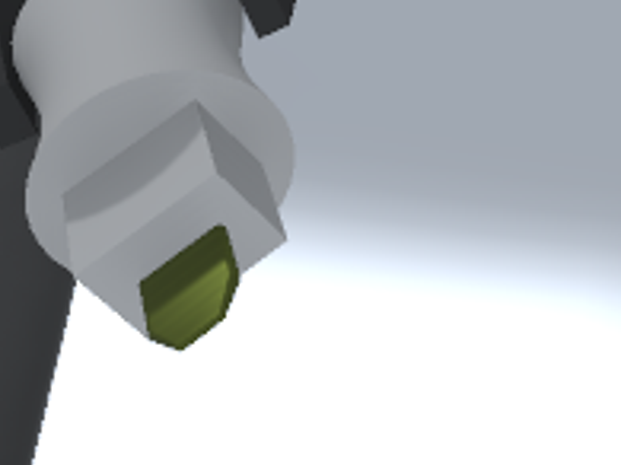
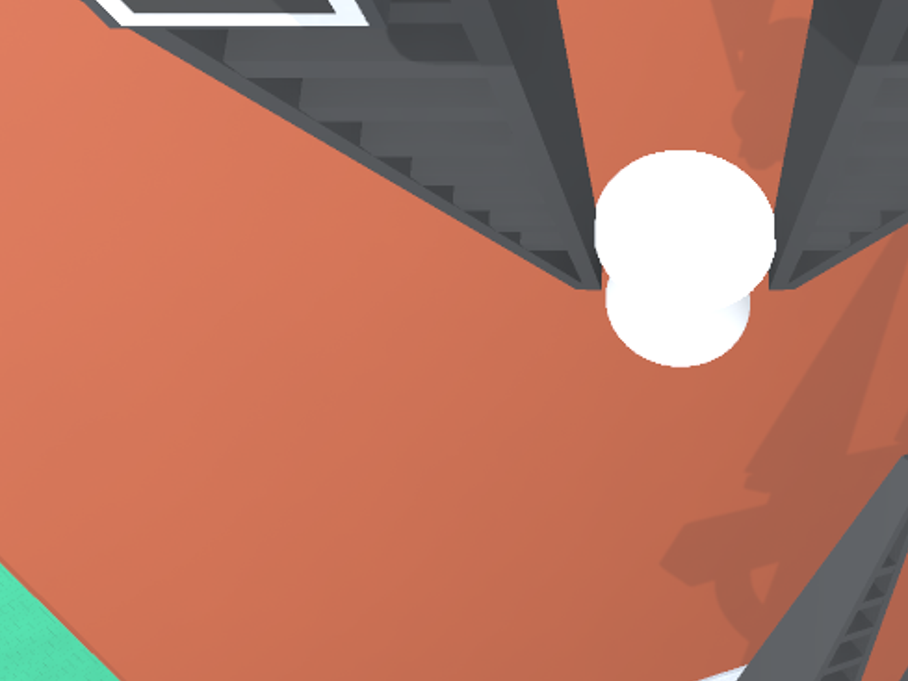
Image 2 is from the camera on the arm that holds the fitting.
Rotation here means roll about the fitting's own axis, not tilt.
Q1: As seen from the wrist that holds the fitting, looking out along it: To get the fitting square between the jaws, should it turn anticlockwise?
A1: yes
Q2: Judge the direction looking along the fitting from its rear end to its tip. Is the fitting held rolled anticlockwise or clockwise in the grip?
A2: clockwise
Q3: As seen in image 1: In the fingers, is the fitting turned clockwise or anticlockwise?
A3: anticlockwise
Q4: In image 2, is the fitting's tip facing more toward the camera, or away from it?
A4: away
